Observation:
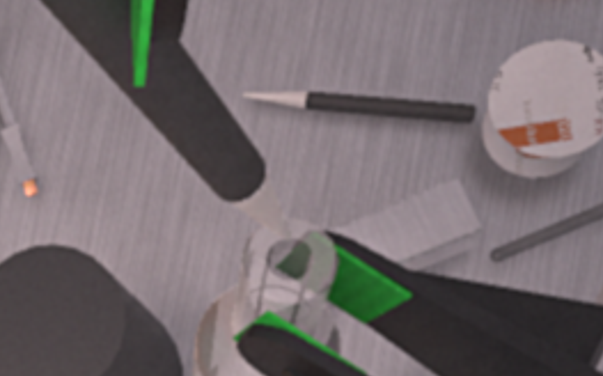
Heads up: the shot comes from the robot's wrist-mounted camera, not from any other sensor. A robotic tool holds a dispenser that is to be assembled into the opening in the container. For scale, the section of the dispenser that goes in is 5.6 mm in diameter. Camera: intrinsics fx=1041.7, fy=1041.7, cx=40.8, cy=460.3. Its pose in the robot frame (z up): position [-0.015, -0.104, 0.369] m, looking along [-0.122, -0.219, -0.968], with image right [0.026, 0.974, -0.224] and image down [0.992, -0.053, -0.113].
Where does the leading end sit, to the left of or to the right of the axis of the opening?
Left
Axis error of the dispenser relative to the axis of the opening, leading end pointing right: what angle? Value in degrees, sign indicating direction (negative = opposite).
17
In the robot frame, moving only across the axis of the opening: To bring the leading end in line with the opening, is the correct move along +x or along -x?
-x
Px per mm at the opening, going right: 7.4
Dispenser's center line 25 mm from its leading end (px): (232, 168)
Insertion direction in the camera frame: [0.11, 0.26, 0.96]
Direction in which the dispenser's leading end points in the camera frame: [0.44, 0.10, 0.89]
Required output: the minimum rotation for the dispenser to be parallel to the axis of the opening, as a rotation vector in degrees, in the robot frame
[-20, -8, -2]
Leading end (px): (287, 235)
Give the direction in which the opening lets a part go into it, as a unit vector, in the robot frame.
[0.14, -0.11, -0.98]
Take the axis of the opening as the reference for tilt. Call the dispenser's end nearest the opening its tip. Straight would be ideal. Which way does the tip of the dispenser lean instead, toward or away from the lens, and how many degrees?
Away from the lens, 14°
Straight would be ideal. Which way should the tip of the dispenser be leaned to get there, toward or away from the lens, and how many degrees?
Toward the lens, 14°
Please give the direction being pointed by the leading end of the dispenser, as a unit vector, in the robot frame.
[0.00, 0.23, -0.97]
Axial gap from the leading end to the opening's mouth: 10.1 mm
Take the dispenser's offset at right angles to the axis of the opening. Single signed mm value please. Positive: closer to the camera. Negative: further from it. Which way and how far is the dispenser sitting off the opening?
1.9
